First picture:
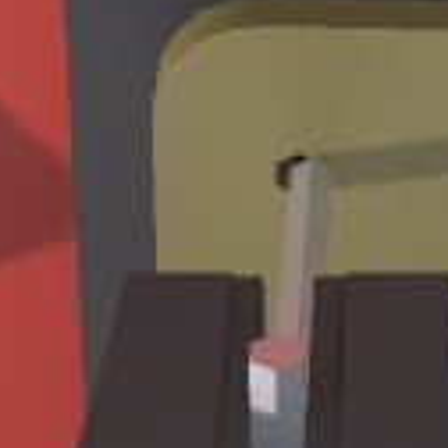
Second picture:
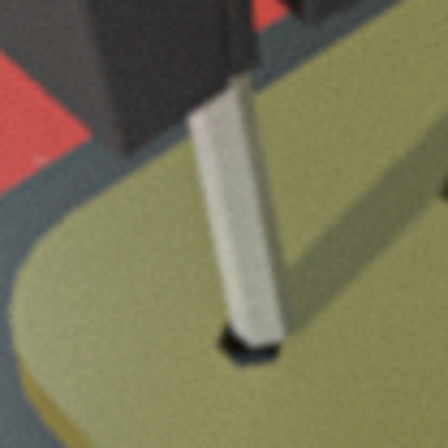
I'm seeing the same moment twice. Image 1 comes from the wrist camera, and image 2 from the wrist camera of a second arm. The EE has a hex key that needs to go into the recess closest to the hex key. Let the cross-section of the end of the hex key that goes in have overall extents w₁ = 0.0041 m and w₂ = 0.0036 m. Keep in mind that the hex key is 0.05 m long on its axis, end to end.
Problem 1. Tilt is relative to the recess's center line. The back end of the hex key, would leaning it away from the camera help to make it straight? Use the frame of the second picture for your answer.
No
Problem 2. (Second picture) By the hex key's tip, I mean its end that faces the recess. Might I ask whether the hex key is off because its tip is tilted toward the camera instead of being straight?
Yes
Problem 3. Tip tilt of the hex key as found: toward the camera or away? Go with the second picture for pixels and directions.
As found, the tip is tilted 5.8° toward the camera.
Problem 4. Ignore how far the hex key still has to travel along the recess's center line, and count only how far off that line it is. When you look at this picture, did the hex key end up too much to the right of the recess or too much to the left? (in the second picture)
right
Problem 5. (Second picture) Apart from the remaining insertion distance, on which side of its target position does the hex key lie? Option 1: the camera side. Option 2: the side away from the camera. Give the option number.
2
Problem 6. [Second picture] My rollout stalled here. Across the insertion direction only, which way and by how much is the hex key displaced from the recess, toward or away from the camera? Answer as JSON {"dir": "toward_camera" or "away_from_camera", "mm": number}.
{"dir": "away_from_camera", "mm": 1}
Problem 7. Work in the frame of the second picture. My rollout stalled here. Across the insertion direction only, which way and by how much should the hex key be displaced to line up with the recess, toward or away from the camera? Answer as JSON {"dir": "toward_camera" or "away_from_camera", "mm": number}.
{"dir": "toward_camera", "mm": 1}
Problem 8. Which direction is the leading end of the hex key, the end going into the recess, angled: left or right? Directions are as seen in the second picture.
right
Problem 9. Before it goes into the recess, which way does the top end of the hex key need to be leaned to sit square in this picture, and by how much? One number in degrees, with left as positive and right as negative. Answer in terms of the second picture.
-4.5°
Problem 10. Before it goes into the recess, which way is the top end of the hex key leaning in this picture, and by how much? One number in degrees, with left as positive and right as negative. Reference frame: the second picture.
4.5°
